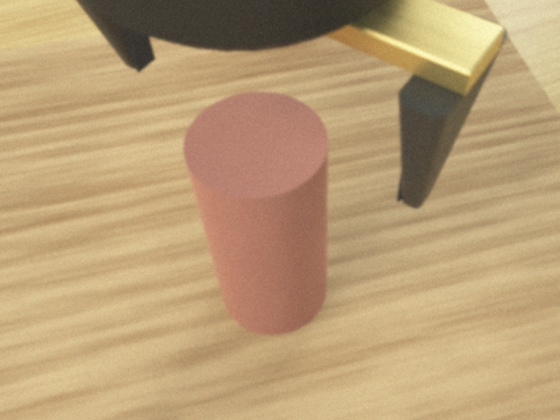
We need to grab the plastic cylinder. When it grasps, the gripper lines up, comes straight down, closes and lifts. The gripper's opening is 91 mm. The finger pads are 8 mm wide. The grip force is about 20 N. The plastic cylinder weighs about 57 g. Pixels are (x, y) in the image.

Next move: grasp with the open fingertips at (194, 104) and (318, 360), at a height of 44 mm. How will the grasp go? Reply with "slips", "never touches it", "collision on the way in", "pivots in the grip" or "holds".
holds
